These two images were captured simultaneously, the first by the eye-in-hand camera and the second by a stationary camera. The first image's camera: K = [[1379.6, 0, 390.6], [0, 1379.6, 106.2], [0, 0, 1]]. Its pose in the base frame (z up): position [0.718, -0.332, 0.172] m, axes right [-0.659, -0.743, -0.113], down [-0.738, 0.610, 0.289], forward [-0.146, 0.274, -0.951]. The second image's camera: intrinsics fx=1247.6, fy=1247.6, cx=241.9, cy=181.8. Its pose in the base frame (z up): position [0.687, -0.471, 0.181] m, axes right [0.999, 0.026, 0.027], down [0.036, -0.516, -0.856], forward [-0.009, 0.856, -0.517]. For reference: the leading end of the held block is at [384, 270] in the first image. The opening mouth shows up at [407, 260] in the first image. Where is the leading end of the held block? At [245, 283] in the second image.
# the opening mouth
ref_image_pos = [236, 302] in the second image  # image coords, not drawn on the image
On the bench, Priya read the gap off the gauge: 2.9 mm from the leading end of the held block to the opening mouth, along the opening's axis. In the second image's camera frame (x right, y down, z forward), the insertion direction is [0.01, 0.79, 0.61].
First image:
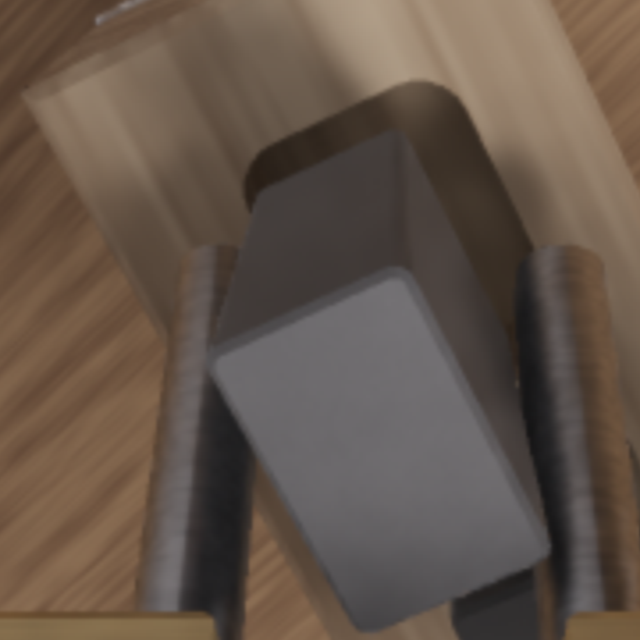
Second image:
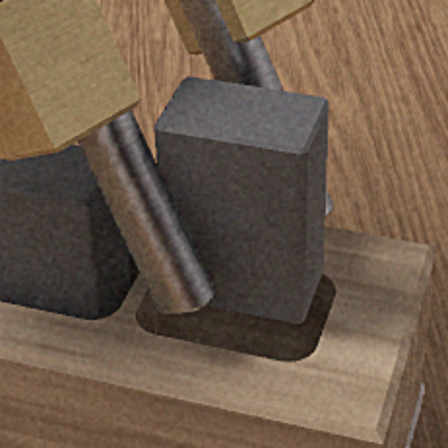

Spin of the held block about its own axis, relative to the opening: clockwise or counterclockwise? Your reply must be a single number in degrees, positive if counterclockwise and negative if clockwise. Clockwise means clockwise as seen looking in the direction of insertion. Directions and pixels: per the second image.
0.0
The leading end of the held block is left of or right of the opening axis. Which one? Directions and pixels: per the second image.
right
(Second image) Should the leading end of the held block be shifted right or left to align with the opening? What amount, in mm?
left, 2 mm
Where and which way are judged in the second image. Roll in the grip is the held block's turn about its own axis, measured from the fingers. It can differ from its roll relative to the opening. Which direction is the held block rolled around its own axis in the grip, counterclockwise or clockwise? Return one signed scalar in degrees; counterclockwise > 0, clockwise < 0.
26.0
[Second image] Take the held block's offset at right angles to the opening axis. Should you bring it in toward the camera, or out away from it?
In toward the camera
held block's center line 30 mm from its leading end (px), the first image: [382, 407]
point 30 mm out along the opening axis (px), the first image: [411, 389]
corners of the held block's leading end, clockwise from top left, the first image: [260, 196], [397, 131], [504, 343], [371, 403]
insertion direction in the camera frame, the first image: [0.00, -0.24, 0.97]
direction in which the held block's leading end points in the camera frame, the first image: [0.00, -0.24, 0.97]
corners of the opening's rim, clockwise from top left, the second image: [171, 243], [342, 276], [309, 367], [126, 328]
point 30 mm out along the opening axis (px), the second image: [234, 172]
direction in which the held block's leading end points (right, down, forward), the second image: [0.01, 0.79, 0.61]
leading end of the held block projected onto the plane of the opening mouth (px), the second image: [245, 295]
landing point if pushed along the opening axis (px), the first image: [384, 260]
